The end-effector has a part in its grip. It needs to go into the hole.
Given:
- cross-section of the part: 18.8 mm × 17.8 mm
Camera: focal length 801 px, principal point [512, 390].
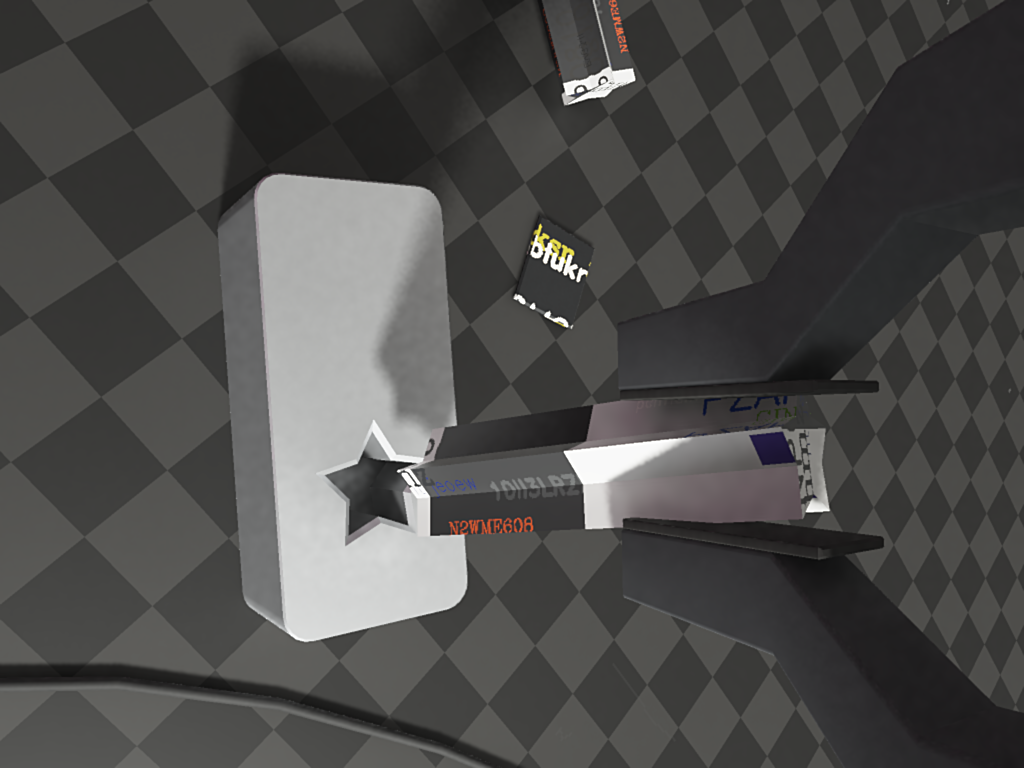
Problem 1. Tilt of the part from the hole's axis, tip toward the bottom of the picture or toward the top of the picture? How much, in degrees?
down, 10 degrees

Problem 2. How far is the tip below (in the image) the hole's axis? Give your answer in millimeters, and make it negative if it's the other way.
-1.5

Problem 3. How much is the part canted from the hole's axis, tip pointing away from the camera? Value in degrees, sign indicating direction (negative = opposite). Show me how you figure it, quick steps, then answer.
Tip at [437, 486]
50 mm back along its center line: [712, 460]
If it were straight, that would be at [633, 511]
The difference has a component of 91.4 px further from the camera
At about 5.7 px/mm, that's 91.4 / 5.7 = 16.0 mm
Its rear end leans asin(16.0 / 50) = 19° that way, so its tip points nearer to the camera
Answer: -19

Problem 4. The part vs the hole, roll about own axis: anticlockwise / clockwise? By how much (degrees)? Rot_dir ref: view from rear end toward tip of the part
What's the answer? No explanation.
clockwise, 4 degrees

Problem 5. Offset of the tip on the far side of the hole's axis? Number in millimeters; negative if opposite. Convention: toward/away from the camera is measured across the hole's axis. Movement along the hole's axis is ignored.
5.2

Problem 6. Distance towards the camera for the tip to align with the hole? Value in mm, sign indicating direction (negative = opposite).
5.2

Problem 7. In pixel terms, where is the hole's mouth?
[378, 486]

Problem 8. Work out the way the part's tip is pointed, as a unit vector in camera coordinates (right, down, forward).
[-0.80, 0.14, 0.58]

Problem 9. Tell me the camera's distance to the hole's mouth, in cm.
14.8 cm

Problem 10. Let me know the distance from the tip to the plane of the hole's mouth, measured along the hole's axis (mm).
12.4 mm

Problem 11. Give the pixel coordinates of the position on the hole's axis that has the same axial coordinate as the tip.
[408, 491]

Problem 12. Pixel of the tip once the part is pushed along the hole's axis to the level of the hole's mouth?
[405, 482]
